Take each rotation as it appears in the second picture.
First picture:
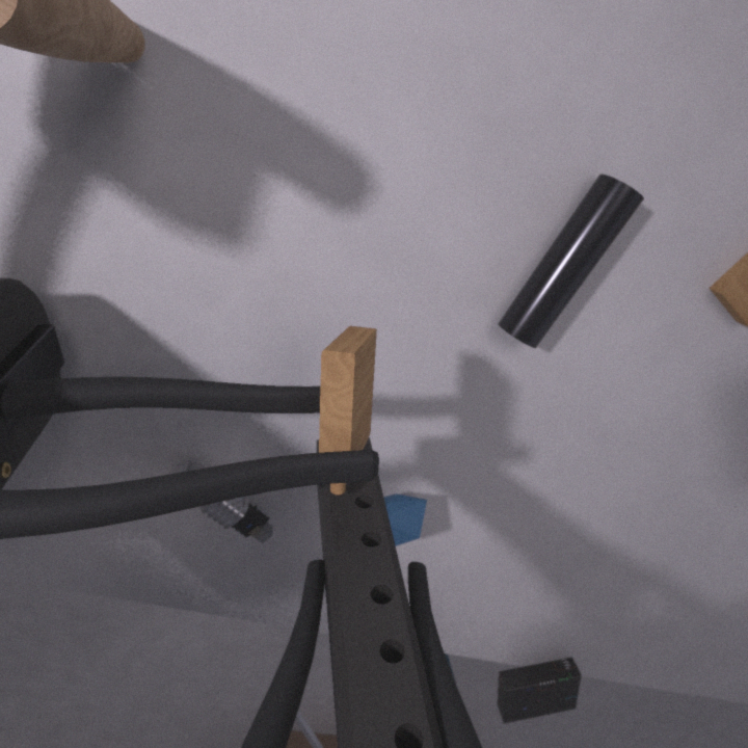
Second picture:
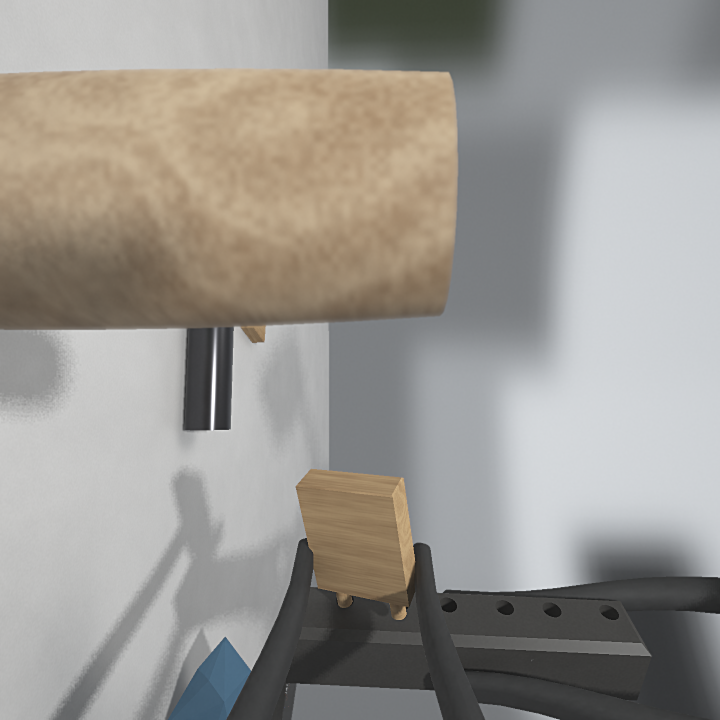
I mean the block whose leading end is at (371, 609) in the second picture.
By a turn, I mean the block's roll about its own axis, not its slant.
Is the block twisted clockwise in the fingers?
yes

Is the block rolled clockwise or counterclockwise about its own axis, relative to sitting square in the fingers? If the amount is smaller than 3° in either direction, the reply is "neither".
clockwise

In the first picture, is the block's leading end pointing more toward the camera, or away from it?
away
